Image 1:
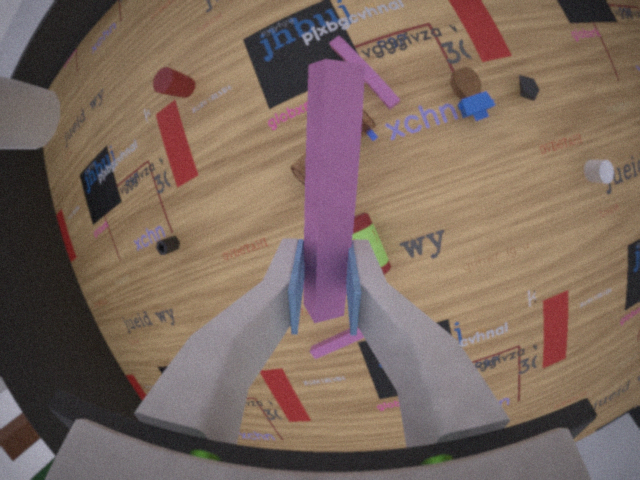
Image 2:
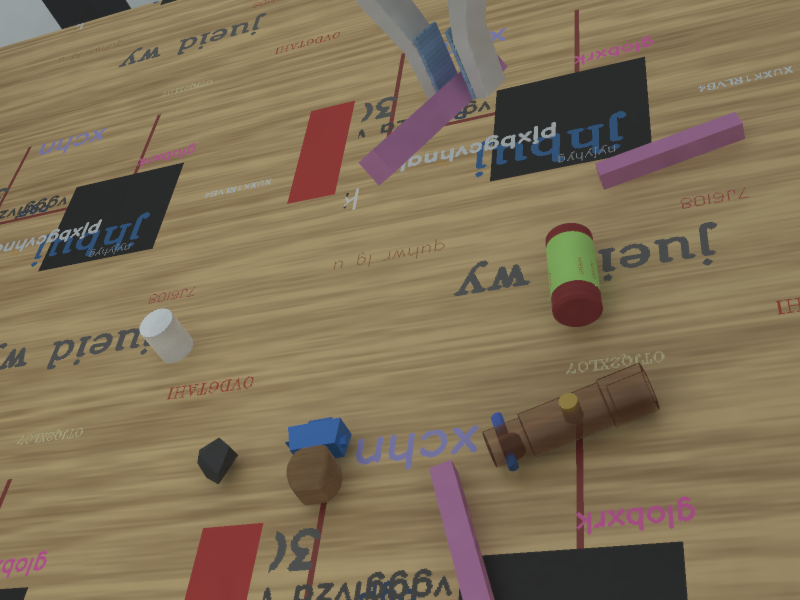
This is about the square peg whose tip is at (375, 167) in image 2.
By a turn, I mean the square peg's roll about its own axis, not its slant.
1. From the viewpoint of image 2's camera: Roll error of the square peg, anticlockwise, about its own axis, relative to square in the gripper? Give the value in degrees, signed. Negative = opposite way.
+24

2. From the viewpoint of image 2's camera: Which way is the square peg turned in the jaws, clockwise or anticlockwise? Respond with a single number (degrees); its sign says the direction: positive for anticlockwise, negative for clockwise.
+24

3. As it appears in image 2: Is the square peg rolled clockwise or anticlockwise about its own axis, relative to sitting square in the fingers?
anticlockwise

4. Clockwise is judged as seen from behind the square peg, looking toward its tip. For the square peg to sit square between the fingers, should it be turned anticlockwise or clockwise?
anticlockwise
